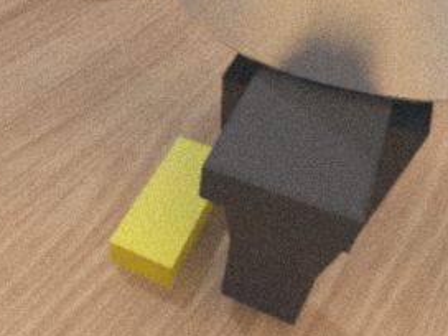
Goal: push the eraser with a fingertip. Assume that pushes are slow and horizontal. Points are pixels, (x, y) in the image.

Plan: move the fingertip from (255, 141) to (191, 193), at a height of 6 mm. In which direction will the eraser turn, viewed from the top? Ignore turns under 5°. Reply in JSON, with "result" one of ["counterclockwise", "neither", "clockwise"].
{"result": "neither"}
